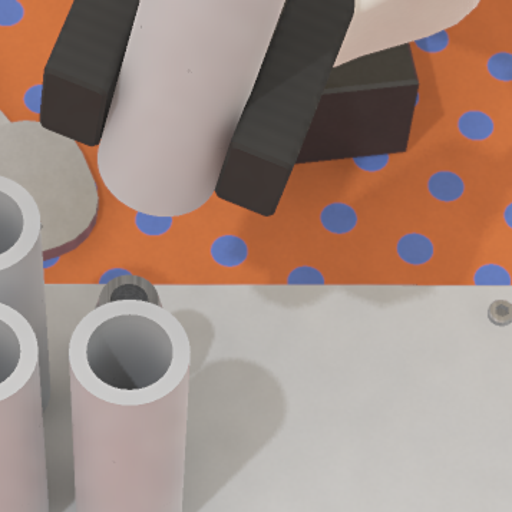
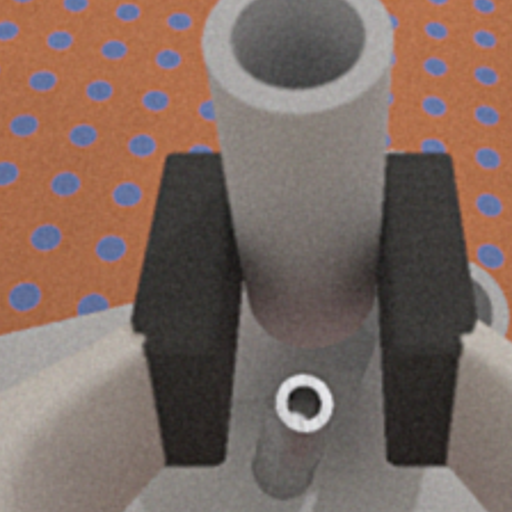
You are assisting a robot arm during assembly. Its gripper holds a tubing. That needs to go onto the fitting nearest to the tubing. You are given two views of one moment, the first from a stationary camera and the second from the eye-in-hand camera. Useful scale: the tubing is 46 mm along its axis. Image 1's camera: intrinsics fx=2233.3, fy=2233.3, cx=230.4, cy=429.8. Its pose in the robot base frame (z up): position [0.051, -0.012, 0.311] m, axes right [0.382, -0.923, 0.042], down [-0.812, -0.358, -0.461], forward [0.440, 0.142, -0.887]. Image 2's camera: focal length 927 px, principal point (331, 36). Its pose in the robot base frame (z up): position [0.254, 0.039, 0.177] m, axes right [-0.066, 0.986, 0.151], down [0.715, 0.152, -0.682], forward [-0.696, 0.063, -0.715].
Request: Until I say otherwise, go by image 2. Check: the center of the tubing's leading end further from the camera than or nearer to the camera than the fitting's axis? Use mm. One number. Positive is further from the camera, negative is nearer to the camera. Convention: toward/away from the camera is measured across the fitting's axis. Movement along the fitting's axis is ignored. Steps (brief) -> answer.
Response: Image 2: leading end at (311, 285), fitting at (304, 402)
Image 1: leading end at (157, 165), fitting at (129, 300)
Let g be the gap along the axis, d the offset away from image 2's camera, and s the offset to the right in image 2
s ≈ -3.5 mm
In image 2 it looks 12.5 mm out along the axis: 0.39 g + 0.92 d + 0.03 s = 12.5
In image 1 it looks 16.9 mm out along the axis: 0.51 g - 0.71 d + 0.49 s = 16.9
Solving: g = 34.9 mm, d = -1.1 mm
Final answer: -1.1

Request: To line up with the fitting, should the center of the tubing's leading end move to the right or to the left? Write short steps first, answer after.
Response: Leading end at (311, 285), fitting at (304, 402)
Gap along the axis ≈ 34.8 mm
Pushed straight on, it lands at (279, 402)
Its miss has a component of 24.3 px to the left
Scale that way ≈ 6.85 px/mm
Offset = 24.3 / 6.85 = 3.5 mm
Final answer: Right

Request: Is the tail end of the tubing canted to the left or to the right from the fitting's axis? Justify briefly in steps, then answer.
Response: Leading end at (311, 285)
30 mm back along its center line: (304, 146)
If it were straight, that would be at (353, 133)
The difference has a component of 42.9 px to the left
At about 10.48 px/mm, that's 42.9 / 10.48 = 4.1 mm
Its tail end leans asin(4.1 / 30) = 8° that way, so its leading end points to the right
Final answer: Left

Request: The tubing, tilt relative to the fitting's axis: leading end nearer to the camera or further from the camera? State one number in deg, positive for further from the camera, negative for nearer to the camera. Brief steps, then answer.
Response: Leading end at (311, 285)
30 mm back along its center line: (304, 146)
If it were straight, that would be at (353, 133)
The difference has a component of 24.9 px nearer to the camera
At about 8.31 px/mm, that's 24.9 / 8.31 = 3.0 mm
Its tail end leans asin(3.0 / 30) = 6° that way, so its leading end points further from the camera
Final answer: +6
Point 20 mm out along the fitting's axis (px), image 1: (129, 222)
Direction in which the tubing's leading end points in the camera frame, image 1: [-0.21, 0.46, 0.86]
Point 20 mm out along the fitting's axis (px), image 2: (324, 341)
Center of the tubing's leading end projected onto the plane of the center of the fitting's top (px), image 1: (154, 307)
